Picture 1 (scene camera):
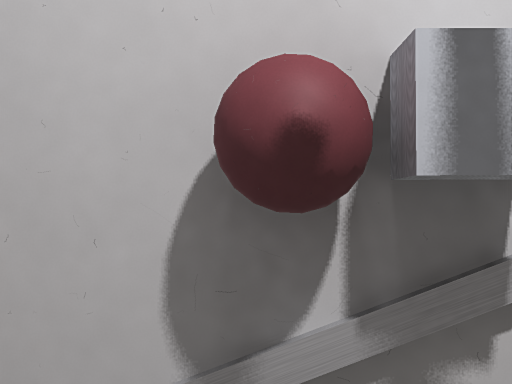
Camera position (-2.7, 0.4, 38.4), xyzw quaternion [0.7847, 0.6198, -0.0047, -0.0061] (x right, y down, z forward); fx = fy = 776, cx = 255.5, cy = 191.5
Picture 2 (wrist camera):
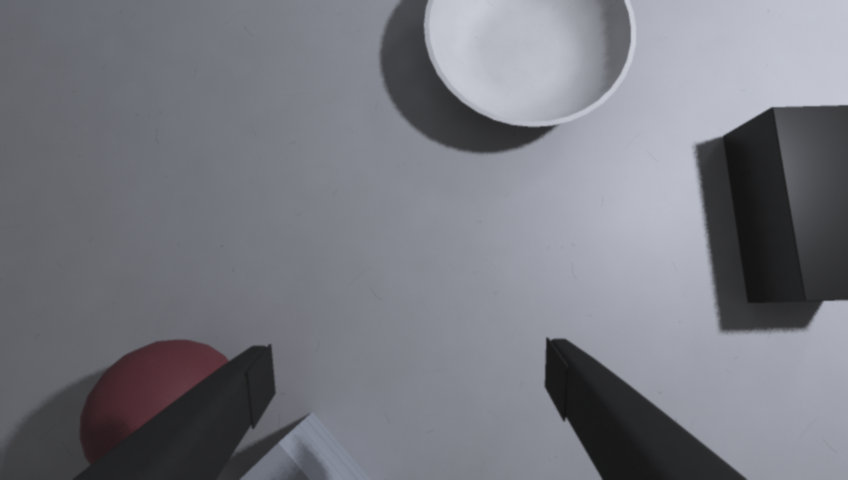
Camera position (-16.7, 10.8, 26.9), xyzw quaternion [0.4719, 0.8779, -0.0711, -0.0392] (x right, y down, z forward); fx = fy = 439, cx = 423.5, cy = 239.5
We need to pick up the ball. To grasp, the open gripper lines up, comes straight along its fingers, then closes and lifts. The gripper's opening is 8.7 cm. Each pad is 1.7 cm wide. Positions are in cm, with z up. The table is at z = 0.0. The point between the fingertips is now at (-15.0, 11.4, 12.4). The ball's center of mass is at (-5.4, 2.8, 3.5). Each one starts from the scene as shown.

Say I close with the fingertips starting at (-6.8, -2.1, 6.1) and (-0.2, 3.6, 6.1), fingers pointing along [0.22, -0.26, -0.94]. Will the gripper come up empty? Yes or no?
Yes

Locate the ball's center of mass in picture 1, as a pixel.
(293, 133)

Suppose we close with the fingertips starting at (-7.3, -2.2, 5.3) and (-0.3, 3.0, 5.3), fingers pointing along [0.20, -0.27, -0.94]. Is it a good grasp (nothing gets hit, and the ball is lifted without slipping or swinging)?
No
